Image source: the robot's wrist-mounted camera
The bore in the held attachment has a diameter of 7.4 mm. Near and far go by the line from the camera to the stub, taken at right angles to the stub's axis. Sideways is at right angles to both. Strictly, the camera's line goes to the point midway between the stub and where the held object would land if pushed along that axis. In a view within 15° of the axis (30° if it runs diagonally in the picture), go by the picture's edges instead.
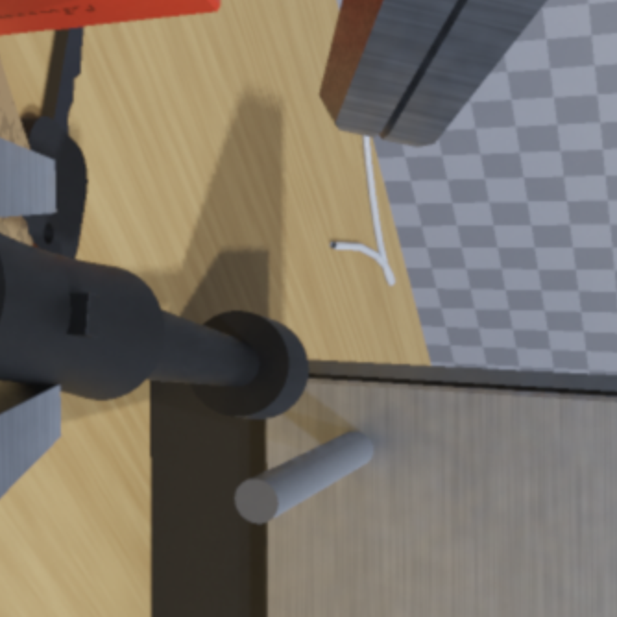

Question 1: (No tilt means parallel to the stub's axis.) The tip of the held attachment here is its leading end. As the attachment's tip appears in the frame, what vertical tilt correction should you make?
Tip tilted up

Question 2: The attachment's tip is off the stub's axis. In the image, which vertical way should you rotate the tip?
Up

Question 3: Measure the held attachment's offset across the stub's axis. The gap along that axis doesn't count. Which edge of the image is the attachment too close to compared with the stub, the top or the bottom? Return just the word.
top

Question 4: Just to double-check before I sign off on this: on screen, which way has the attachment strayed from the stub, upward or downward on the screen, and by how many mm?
Upward, 18 mm

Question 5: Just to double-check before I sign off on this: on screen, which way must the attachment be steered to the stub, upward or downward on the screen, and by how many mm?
Downward, 18 mm

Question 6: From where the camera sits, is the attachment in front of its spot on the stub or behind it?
in front

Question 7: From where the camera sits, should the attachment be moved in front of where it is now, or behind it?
behind

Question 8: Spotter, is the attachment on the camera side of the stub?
Yes
